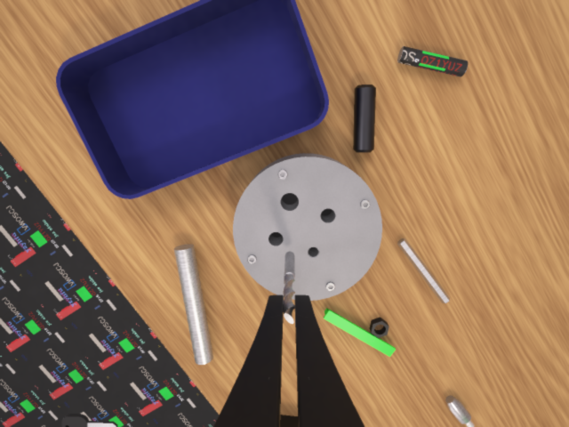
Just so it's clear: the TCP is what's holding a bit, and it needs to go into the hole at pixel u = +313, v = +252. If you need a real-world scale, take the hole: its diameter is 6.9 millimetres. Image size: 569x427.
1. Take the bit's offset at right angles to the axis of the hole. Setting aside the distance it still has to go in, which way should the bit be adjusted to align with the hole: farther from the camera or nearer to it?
Farther
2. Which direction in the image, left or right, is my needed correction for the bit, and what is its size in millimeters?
Right, 15.6 mm
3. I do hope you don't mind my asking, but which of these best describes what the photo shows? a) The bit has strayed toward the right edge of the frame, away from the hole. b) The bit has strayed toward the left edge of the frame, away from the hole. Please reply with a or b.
b
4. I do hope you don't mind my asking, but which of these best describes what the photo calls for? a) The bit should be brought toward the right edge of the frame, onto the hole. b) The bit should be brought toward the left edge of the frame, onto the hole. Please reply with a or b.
a
